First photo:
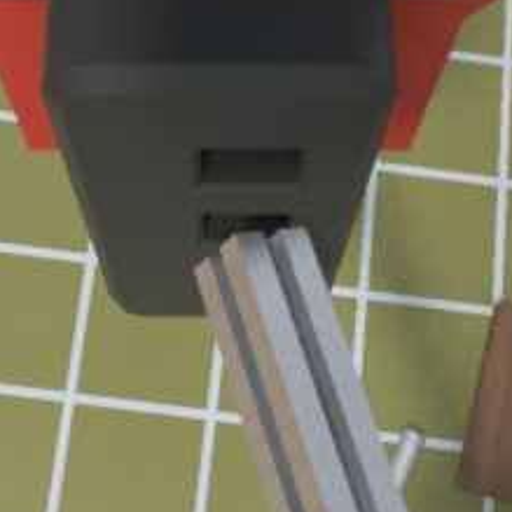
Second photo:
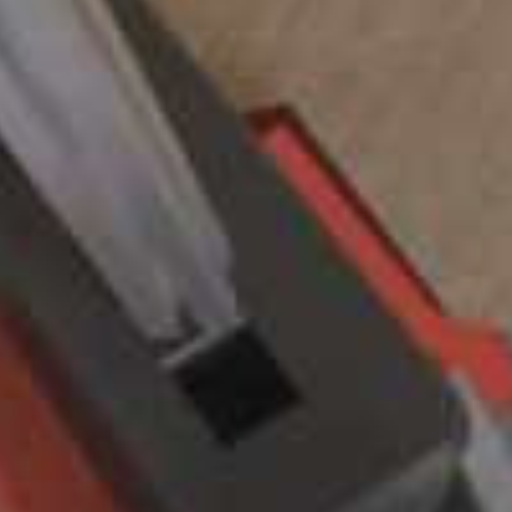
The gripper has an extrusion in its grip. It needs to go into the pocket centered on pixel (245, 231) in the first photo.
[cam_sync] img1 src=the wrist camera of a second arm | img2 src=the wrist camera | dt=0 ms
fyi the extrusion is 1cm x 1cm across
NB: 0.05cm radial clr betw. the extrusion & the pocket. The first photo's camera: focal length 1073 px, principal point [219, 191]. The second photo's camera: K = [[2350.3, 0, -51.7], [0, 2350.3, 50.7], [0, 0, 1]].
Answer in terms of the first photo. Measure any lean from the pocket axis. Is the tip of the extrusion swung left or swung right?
It's swung left.
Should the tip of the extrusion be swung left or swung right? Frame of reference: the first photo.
It should be swung right.
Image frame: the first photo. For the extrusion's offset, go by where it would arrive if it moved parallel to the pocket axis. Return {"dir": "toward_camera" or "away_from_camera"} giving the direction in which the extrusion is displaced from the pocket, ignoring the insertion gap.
{"dir": "toward_camera"}
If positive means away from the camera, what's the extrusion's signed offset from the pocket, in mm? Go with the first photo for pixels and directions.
-10.1 mm
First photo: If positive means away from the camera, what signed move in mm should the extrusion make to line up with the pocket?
+10.1 mm
